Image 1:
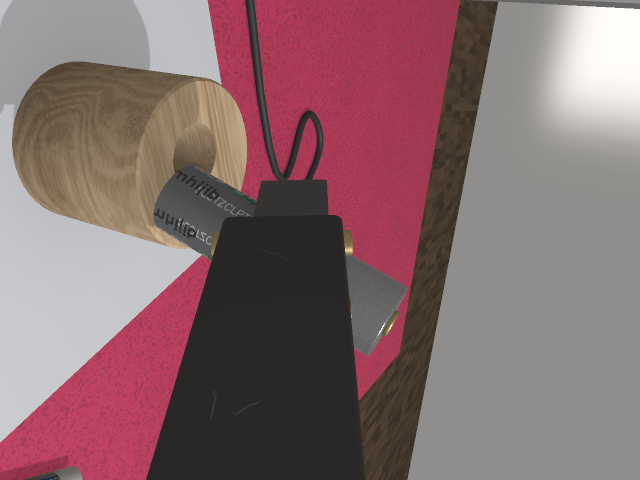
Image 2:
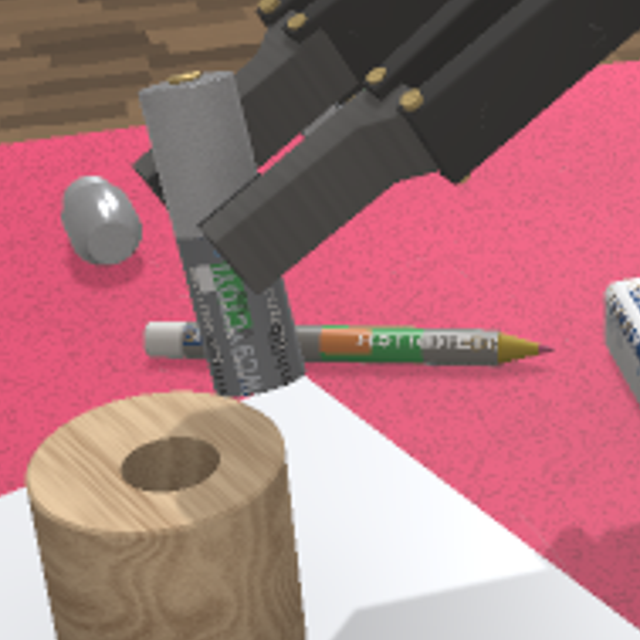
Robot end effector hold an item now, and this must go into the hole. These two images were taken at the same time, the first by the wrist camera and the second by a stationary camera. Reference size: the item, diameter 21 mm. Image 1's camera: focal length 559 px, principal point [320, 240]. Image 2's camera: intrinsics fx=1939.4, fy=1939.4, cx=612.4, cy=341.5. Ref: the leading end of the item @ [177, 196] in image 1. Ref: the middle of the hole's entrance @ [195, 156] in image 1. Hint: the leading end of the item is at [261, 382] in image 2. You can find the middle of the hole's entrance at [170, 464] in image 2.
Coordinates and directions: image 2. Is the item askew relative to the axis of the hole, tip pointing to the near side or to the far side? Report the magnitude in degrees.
17.6° to the near side
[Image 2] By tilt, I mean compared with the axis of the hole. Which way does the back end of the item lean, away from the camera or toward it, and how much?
Away from the camera, 17.6 degrees.
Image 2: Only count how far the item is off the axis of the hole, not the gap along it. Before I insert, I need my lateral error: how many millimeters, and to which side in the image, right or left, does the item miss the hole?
22.3 mm, right
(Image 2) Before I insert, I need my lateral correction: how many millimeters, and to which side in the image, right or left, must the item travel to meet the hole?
22.3 mm, left
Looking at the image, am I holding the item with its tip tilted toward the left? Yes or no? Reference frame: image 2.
No
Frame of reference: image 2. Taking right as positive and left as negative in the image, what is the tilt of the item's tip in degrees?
6.5°
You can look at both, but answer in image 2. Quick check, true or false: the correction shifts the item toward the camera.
True
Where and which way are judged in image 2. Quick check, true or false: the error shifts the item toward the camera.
False
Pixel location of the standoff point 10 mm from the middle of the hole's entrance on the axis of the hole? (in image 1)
[220, 161]
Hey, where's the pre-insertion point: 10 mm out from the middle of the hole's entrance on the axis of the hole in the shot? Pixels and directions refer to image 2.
[164, 426]
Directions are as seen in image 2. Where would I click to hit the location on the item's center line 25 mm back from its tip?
[234, 278]
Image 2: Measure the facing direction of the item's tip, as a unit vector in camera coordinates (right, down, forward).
[0.19, 0.95, 0.26]
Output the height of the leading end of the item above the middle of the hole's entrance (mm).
12.2
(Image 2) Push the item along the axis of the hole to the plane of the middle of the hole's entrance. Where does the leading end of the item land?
[266, 427]
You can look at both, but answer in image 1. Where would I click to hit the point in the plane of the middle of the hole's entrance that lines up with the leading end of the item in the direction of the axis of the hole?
[145, 189]
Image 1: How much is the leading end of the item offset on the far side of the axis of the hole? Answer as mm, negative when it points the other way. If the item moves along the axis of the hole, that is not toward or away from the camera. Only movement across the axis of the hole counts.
-20.2
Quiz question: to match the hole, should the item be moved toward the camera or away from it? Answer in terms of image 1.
Away from it
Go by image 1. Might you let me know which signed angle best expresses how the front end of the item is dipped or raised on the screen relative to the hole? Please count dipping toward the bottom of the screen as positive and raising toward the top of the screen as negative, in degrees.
-16.0°
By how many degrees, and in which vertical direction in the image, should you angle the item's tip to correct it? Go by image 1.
16.0° down
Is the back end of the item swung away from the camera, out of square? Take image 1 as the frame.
Yes
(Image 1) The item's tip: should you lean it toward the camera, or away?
away
